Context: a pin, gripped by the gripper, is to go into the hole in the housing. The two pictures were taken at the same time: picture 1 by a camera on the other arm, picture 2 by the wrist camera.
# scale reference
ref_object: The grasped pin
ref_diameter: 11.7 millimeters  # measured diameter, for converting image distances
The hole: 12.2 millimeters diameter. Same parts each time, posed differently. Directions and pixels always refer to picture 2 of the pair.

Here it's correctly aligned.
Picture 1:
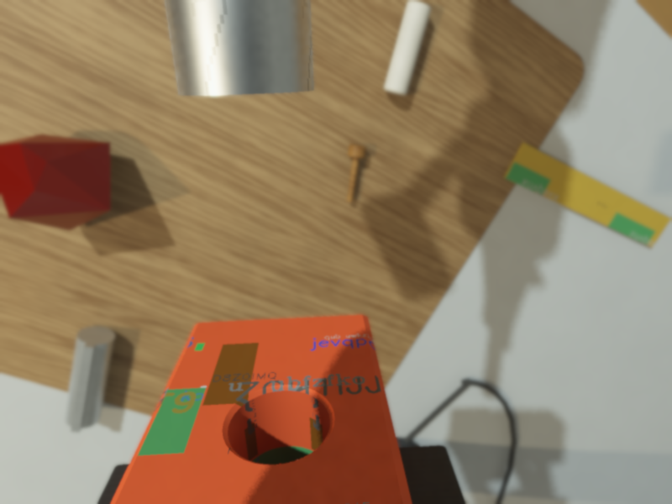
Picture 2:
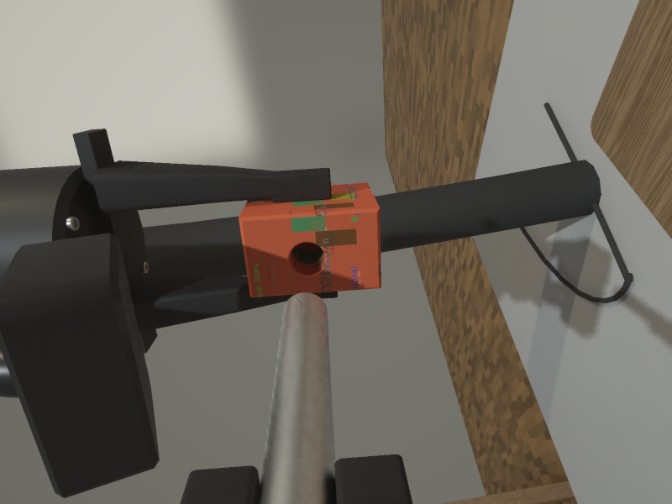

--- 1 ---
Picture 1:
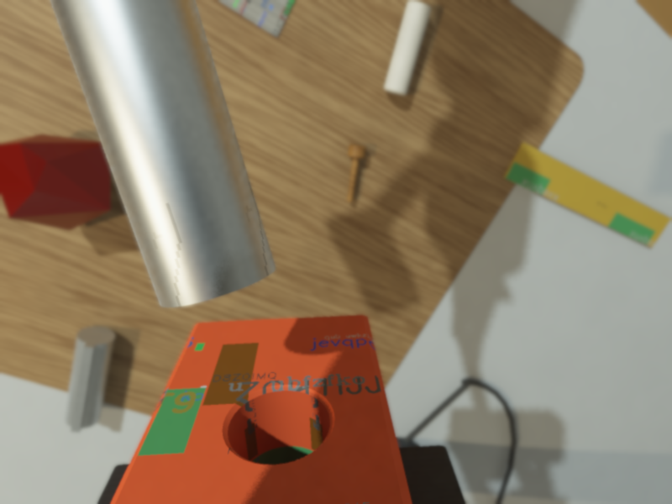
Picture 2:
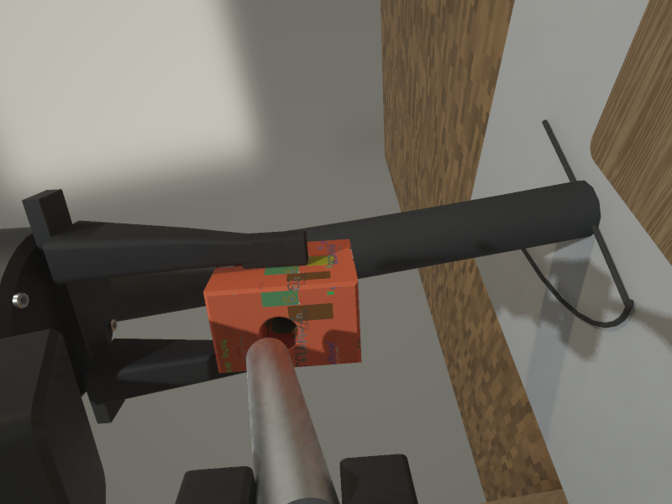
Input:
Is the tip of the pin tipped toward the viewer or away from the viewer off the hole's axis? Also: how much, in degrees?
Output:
away, 15.4°

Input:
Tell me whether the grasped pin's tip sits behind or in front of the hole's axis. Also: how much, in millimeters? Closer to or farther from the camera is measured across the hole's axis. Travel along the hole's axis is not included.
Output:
in front, 4.0 mm

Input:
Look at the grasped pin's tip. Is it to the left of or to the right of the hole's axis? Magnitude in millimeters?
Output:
left, 2.4 mm
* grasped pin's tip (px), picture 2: (267, 358)
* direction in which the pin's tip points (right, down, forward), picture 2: [-0.22, -0.15, 0.96]
